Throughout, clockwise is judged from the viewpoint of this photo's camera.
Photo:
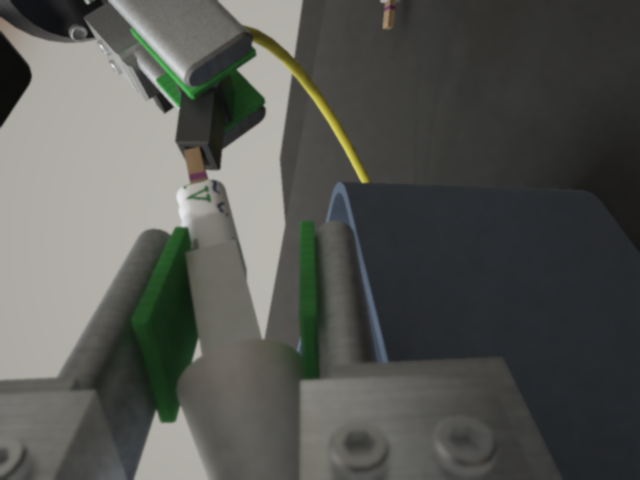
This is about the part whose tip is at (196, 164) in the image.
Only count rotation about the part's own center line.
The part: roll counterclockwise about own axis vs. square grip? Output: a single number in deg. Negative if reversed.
2
